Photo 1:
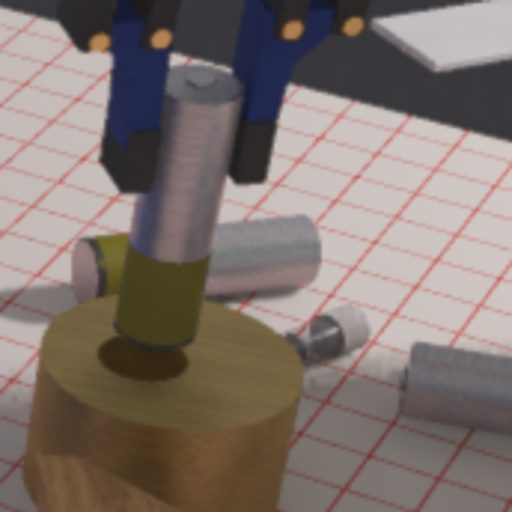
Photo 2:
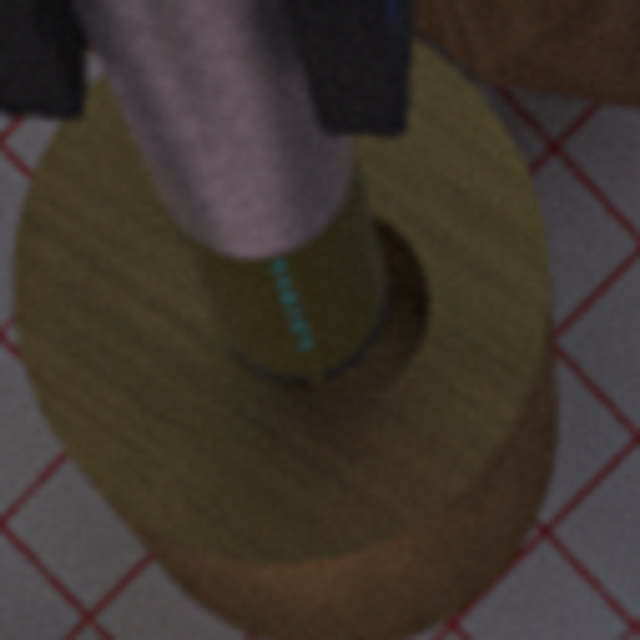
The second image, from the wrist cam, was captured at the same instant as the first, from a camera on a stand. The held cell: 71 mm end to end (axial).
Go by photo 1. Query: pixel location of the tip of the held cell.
[154, 330]
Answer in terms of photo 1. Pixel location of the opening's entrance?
[142, 357]
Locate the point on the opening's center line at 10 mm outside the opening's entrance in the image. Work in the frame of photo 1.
[148, 324]
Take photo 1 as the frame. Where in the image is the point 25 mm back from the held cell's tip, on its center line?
[170, 245]
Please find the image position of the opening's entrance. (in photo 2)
[336, 304]
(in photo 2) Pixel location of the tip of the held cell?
[300, 296]
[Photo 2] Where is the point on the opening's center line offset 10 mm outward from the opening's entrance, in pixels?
[321, 260]
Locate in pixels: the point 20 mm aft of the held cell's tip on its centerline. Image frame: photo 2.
[265, 192]
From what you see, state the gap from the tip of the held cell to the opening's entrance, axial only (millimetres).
6.5
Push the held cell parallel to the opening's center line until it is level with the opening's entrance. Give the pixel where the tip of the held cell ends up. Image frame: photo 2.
[310, 323]
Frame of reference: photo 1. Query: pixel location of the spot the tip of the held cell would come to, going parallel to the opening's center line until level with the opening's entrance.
[150, 351]
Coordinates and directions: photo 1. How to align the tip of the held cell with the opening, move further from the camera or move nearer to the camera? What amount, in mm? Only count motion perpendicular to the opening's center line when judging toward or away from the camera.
3.5 mm nearer
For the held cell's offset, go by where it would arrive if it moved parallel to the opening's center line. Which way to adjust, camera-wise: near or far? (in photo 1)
Near.
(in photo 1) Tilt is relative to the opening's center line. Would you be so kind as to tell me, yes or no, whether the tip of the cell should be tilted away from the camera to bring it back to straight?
No
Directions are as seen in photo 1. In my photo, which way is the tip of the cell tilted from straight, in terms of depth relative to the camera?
Away from the camera
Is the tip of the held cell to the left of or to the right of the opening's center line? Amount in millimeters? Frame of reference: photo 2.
3.8 mm left
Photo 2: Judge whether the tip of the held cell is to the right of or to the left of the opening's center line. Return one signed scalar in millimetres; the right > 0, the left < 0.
-3.8
